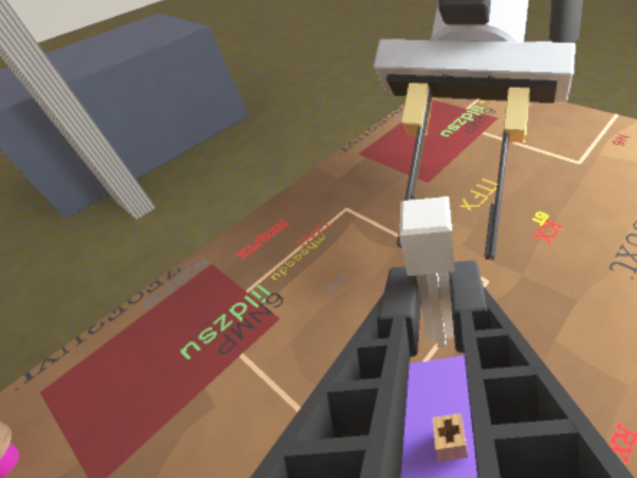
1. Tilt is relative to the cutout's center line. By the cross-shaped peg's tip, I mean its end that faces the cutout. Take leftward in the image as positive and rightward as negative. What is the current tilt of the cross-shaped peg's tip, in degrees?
1.7°

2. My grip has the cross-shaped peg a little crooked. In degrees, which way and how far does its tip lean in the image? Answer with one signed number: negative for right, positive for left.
1.7°

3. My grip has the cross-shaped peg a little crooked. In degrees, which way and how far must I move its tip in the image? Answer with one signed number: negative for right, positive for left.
-1.7°

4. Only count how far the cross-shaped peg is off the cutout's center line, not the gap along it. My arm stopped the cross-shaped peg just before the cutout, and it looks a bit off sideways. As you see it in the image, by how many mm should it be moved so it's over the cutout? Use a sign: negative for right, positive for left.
+5 mm

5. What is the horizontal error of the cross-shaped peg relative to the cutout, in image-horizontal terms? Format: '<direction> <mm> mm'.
right 5 mm

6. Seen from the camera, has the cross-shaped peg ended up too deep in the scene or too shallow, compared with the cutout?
Too shallow

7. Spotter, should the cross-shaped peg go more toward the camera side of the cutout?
No

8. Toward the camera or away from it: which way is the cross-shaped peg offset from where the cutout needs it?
Toward

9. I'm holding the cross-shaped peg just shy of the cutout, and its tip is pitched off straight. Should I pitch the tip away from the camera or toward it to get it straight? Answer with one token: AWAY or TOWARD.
AWAY
